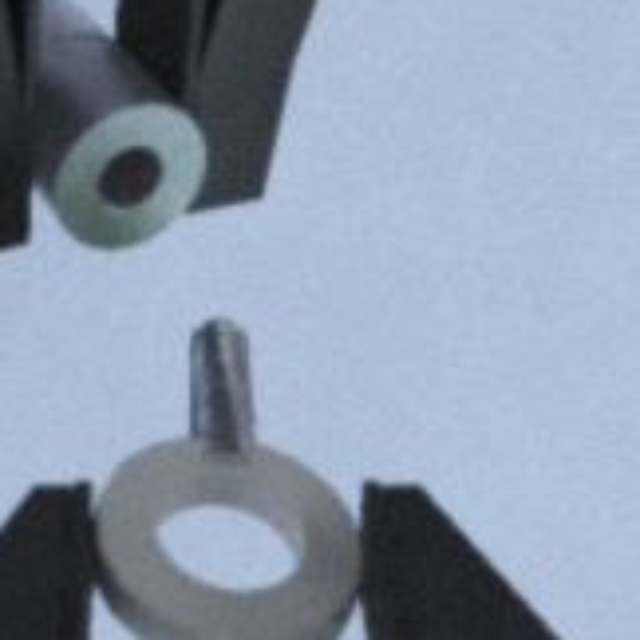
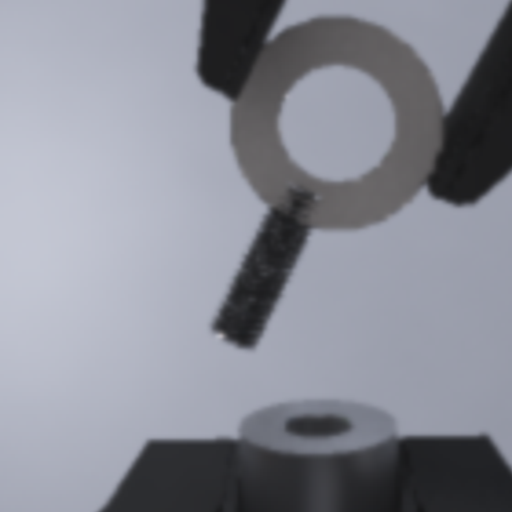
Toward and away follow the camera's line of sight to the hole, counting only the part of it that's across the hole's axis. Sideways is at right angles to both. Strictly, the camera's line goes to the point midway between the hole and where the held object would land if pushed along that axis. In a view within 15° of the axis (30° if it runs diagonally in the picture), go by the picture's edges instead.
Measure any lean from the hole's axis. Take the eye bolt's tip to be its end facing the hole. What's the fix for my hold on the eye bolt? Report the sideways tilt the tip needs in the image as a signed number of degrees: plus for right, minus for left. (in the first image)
-22°
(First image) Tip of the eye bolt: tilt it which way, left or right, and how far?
22° to the left
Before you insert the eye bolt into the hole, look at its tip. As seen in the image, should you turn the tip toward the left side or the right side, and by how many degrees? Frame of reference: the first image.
The left side, 22 degrees
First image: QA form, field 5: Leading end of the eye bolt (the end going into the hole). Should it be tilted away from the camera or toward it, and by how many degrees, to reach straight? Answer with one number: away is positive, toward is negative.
-15°
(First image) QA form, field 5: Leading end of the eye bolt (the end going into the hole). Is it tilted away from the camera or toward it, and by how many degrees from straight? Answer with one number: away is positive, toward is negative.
15°
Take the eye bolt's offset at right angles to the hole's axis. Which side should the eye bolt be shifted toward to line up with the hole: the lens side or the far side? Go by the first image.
the lens side
